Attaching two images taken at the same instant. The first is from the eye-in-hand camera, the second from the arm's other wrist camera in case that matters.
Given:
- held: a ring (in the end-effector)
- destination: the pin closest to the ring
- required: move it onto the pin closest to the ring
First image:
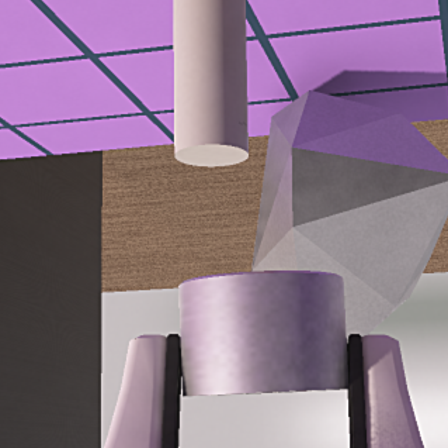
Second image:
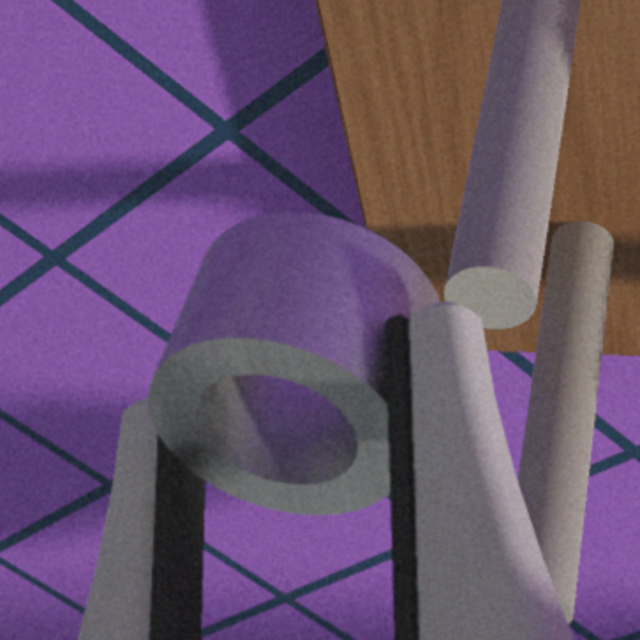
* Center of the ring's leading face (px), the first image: (261, 280)
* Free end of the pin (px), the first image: (211, 155)
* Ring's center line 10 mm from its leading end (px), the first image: (264, 366)
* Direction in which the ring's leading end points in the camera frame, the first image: [-0.04, -0.99, 0.10]
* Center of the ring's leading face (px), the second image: (321, 302)
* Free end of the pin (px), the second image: (489, 298)
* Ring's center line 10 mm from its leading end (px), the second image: (287, 399)
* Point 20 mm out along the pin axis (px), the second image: (456, 491)
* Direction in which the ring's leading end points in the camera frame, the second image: [0.26, -0.70, 0.66]
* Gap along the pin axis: 10.9 mm
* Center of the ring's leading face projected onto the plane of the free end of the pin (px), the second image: (347, 204)
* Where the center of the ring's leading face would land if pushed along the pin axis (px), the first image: (259, 191)

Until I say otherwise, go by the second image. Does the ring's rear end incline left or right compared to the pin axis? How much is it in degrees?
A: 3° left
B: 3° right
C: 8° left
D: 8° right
A

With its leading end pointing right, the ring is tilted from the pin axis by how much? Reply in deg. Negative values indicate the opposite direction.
+3

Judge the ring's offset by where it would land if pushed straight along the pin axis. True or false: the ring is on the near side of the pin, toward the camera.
True

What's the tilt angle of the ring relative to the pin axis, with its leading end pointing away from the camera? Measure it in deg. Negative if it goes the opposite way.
+2

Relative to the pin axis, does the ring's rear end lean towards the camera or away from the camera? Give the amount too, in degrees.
2° towards

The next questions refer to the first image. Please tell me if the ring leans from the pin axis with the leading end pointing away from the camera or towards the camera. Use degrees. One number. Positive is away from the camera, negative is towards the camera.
-3
